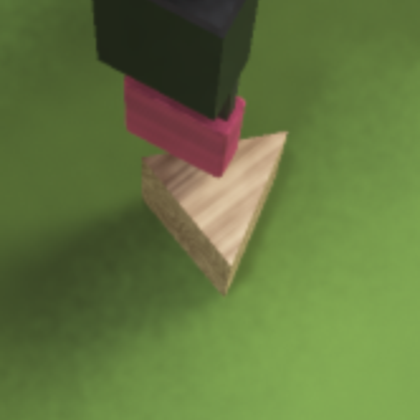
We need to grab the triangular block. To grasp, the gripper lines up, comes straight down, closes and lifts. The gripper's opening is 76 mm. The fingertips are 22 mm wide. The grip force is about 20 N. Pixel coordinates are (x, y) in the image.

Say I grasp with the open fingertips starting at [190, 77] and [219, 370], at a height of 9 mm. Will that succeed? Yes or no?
Yes
